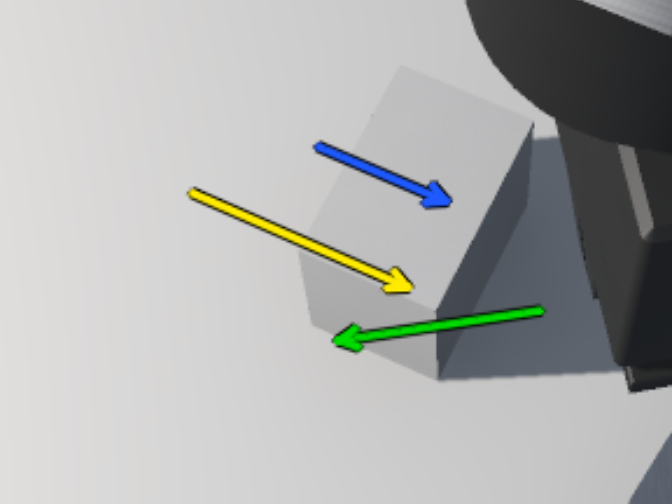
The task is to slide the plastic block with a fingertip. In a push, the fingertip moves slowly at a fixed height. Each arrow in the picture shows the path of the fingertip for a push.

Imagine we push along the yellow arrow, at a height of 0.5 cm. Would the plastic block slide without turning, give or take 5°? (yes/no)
no
